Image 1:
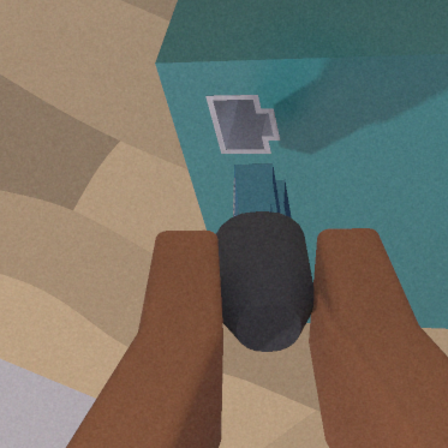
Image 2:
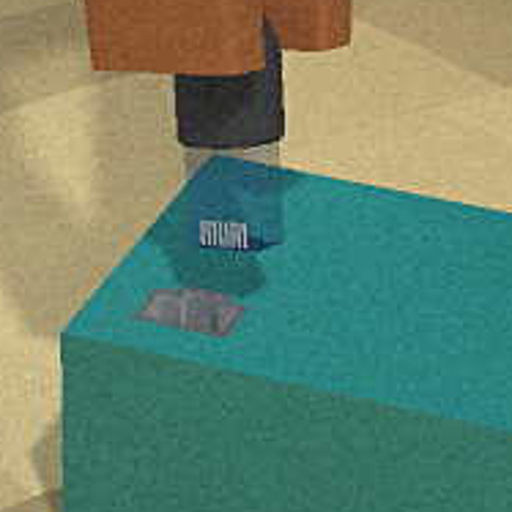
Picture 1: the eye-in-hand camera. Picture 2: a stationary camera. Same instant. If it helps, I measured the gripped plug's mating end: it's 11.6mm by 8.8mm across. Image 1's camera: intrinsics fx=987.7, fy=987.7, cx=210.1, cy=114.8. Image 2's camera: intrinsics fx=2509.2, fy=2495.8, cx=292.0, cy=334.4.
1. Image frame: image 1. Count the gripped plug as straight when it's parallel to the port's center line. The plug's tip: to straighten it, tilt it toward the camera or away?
Toward, by 15°.
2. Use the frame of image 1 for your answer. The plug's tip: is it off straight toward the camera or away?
Away, by 15°.
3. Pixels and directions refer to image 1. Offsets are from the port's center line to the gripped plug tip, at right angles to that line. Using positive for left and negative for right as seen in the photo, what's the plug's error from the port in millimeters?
-4.9 mm
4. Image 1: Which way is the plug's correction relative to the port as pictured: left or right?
Left
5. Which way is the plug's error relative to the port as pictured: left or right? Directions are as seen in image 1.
Right
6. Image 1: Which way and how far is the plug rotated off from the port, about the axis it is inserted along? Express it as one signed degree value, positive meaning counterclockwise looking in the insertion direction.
-11°
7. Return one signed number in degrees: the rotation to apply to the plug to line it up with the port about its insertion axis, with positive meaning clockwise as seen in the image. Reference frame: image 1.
-11
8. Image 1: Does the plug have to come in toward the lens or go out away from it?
in
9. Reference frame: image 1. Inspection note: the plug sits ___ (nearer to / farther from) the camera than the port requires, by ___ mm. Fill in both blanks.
Farther from, 4.2 mm
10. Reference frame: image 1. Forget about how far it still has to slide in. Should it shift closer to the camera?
Yes
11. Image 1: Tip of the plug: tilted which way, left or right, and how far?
11° to the left
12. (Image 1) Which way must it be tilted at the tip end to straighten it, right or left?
right
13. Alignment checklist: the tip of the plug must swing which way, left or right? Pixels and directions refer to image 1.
right
